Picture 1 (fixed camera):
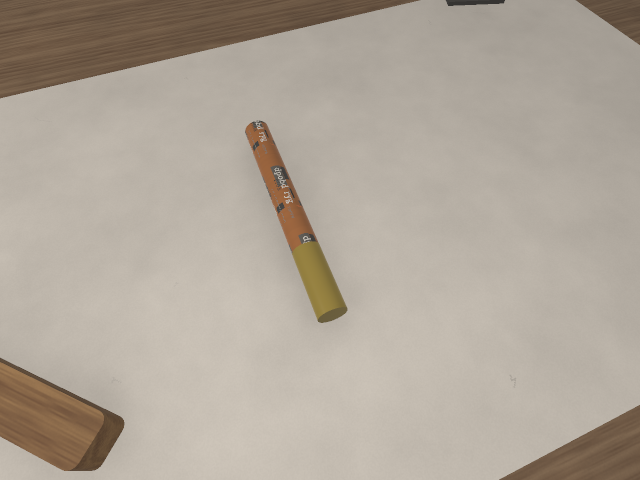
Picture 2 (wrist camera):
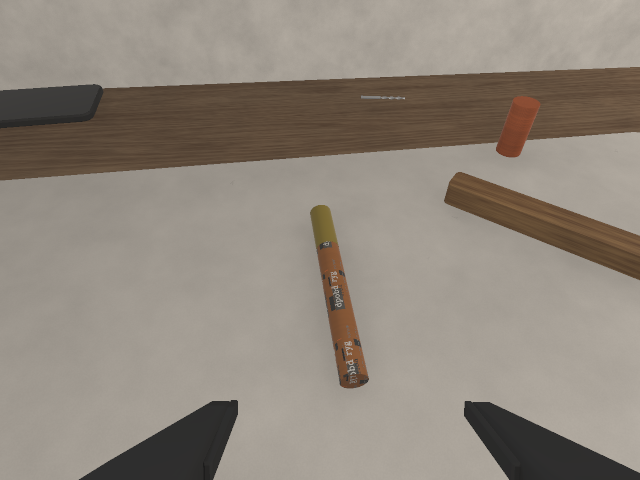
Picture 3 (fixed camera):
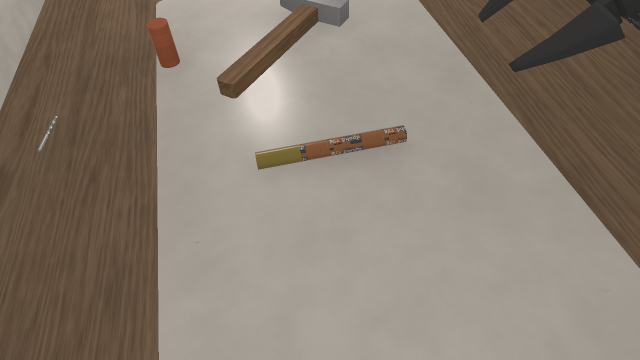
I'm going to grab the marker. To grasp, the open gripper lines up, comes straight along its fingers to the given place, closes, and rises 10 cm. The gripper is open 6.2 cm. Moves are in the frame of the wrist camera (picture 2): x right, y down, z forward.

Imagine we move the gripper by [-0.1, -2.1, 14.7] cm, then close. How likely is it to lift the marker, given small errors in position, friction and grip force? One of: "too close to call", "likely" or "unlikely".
unlikely

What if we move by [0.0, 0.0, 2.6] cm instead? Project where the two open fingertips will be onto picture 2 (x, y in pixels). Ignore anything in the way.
[253, 375] and [436, 376]

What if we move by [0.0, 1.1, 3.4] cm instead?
[257, 398] and [430, 399]

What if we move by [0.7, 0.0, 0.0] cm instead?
[262, 407] and [487, 408]
